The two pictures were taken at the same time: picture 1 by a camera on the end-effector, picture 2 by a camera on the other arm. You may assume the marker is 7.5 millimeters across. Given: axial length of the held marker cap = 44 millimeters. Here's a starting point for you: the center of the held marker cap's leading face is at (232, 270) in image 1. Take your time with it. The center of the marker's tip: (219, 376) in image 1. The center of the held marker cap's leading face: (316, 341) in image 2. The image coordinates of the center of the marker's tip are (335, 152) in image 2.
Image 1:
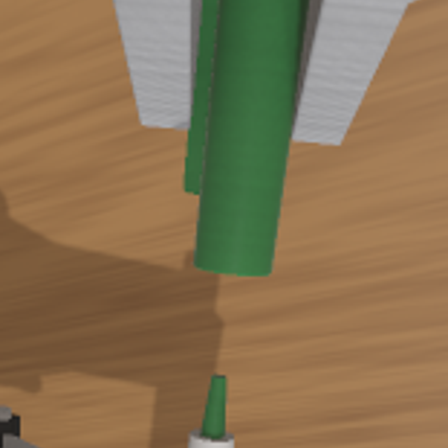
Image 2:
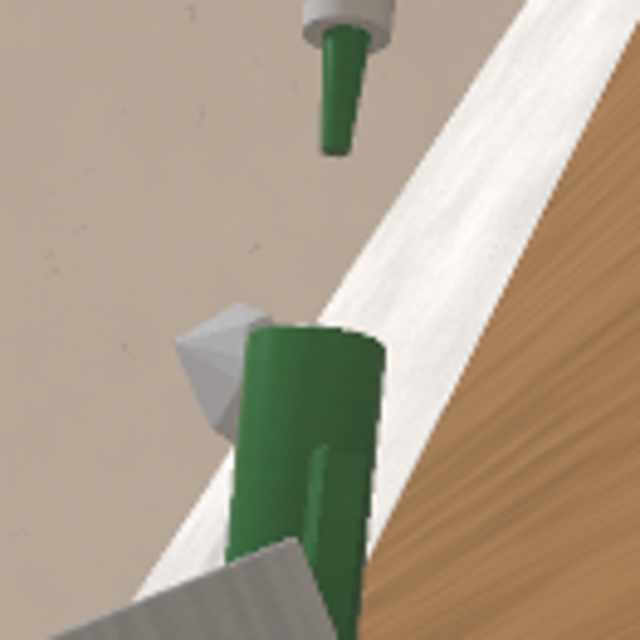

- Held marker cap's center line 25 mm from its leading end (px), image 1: (258, 53)
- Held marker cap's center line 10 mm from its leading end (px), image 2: (303, 472)
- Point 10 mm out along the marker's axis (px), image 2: (322, 285)
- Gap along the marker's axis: 14 mm
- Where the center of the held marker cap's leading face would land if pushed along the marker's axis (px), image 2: (335, 152)
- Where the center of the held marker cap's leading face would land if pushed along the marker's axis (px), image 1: (219, 376)
